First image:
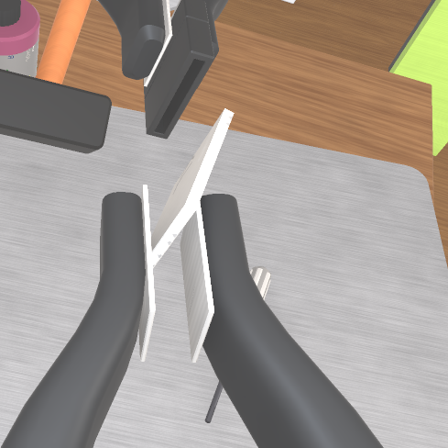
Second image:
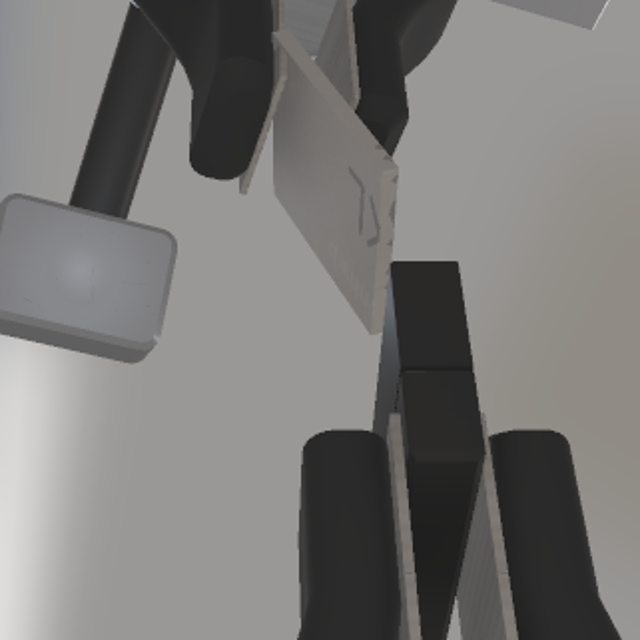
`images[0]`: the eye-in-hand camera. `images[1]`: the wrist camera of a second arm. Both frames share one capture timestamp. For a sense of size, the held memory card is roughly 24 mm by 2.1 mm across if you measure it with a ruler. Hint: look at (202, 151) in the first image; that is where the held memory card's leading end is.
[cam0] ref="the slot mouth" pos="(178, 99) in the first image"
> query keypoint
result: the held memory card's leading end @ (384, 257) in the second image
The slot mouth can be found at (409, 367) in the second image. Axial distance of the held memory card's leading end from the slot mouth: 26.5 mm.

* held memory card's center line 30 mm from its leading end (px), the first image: (164, 241)
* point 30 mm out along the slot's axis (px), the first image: (187, 188)
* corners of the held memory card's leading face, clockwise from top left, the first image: (225, 107), (234, 112), (182, 189), (174, 184)
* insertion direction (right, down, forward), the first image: [0.04, -0.81, 0.58]
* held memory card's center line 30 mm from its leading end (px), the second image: (285, 122)
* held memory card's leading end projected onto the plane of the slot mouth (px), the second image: (400, 425)
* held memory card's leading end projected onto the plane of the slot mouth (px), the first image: (192, 72)
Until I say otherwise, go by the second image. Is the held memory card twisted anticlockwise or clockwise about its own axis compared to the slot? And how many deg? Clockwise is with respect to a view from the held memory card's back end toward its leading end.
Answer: clockwise, 1°
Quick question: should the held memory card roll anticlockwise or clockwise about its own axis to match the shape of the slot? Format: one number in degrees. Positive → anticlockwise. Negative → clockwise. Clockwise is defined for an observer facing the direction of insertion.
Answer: +1
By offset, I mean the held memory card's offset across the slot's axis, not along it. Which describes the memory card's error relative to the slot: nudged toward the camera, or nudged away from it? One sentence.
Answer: It's nudged away from the camera.
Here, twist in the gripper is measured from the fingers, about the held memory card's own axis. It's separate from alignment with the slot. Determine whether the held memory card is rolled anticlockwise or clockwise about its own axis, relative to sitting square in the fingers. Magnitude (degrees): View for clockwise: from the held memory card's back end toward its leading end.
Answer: clockwise, 19°
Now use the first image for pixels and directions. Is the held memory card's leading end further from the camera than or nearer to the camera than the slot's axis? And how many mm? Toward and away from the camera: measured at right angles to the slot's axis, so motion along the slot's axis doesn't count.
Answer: nearer, 7.5 mm
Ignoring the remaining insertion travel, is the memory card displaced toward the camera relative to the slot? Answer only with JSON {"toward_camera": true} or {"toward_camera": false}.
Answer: {"toward_camera": true}
